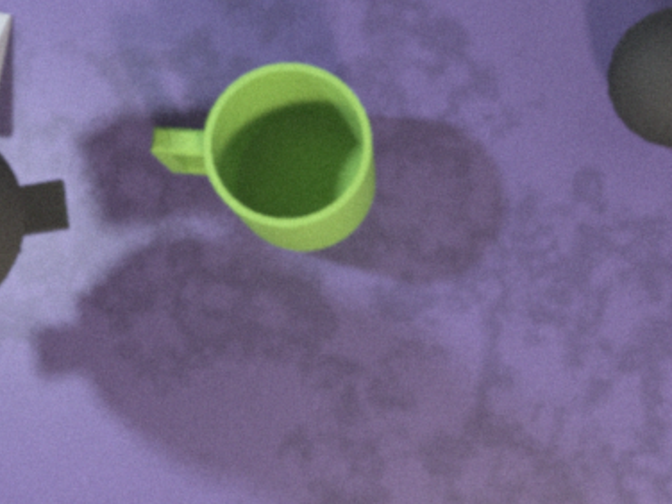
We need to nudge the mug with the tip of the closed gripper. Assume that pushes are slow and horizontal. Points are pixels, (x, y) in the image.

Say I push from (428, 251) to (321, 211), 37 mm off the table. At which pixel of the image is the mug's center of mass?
(285, 164)

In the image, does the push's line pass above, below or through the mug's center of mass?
Below it

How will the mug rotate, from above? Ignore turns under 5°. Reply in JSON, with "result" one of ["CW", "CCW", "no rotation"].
{"result": "CW"}
